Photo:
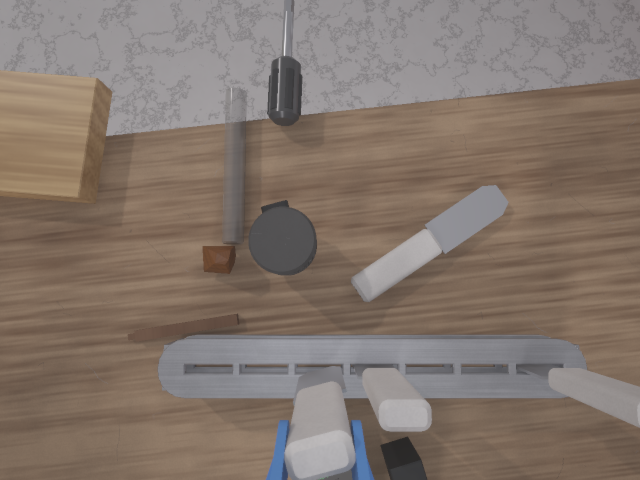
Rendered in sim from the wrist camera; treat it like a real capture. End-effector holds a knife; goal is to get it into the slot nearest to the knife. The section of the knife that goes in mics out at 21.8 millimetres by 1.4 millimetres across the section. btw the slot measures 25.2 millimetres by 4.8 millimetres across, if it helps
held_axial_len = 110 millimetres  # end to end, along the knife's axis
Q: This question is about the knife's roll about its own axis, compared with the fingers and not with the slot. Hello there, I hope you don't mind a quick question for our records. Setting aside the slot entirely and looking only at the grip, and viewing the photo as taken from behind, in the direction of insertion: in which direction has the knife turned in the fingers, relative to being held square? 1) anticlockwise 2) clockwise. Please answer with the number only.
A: 1
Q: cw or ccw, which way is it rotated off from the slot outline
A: ccw
